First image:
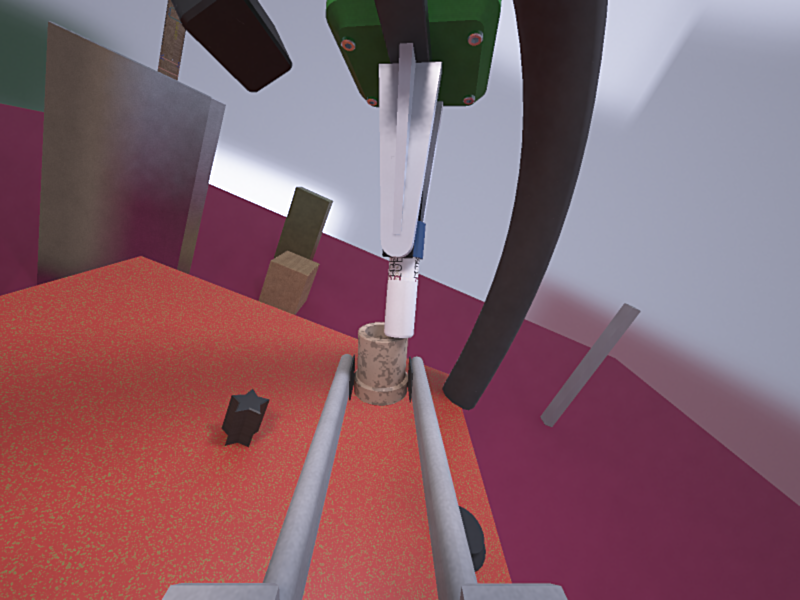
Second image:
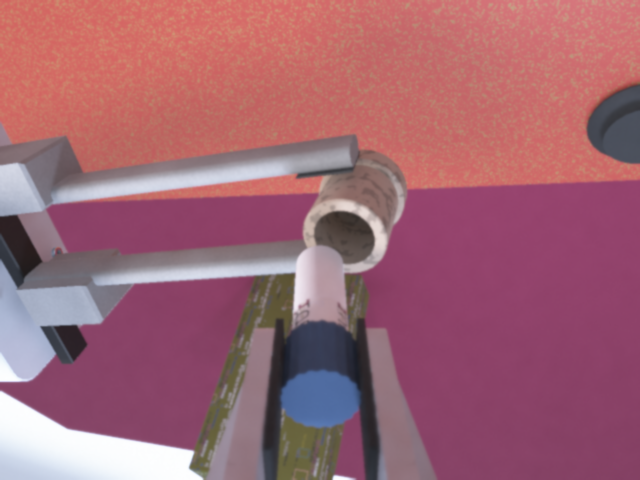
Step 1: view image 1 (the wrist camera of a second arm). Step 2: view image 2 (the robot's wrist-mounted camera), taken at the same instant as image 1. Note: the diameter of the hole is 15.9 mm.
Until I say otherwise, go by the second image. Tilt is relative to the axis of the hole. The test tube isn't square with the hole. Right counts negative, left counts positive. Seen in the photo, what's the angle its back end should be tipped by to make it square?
14°
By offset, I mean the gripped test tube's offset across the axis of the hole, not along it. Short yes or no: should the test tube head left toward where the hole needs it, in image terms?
No
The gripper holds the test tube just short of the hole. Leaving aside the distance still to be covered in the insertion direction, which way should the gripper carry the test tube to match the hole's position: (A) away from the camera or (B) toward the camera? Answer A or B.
B
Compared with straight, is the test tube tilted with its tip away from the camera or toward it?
It's tilted with its tip away from the camera.
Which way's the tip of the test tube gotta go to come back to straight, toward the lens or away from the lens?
Toward
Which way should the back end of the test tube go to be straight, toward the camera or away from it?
Away from the camera, by 6°.
